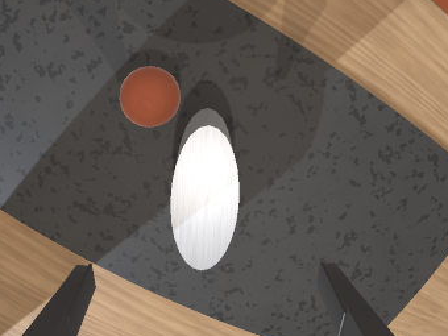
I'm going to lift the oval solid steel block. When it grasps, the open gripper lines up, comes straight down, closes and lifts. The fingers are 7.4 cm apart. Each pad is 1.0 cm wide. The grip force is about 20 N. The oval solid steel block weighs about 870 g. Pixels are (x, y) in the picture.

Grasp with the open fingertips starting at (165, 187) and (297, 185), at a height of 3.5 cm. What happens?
It's held firmly, and lifts cleanly.
